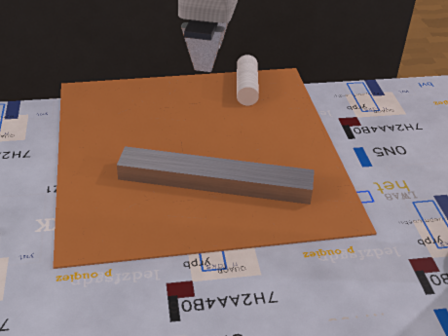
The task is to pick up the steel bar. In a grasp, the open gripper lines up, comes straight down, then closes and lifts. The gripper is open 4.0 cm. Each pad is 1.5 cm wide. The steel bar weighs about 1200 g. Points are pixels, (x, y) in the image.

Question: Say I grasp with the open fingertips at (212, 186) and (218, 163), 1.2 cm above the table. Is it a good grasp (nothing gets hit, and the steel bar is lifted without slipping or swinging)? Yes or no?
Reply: Yes
